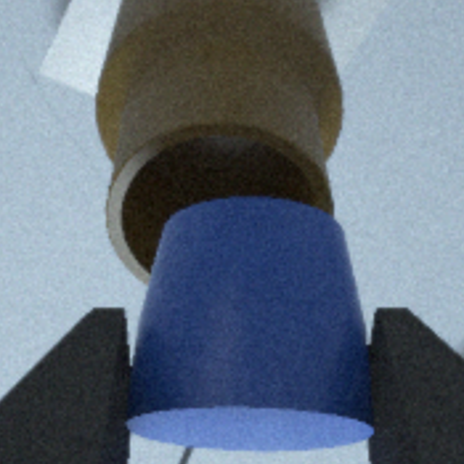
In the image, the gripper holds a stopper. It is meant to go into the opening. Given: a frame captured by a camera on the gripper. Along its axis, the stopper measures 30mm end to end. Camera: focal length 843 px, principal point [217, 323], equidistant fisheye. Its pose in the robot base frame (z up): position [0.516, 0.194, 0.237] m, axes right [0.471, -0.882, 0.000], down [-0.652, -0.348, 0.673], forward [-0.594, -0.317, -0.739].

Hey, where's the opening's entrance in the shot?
[219, 222]

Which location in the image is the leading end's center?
[254, 236]

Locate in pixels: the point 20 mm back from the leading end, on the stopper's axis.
[251, 364]

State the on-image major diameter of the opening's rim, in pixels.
198

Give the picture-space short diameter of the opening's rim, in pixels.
161

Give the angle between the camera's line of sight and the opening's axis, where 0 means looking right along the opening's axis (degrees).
35

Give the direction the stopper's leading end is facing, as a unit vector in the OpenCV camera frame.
[0.04, -0.95, 0.30]

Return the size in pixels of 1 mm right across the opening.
5.9

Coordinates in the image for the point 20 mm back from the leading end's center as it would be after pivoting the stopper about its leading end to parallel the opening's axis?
[259, 325]

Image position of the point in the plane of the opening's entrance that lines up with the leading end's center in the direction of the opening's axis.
[251, 186]

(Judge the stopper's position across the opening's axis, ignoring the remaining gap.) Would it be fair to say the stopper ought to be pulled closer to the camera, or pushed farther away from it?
pushed

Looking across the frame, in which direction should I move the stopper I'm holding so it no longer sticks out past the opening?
To the left.

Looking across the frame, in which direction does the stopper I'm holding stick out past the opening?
To the right.

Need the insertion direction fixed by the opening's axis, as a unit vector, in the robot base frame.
[0.00, 0.00, -1.00]

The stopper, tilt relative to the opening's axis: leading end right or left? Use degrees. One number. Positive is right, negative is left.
3

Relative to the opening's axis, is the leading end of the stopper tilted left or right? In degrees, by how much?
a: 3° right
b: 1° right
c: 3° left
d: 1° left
a

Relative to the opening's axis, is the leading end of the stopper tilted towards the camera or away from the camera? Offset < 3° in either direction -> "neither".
towards

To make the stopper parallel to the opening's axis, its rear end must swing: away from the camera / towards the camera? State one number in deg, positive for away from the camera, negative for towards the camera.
-30

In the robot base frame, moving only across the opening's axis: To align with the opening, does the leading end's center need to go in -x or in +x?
-x

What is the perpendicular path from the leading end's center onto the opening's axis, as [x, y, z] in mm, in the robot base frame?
[-8.9, 1.1, 0.0]
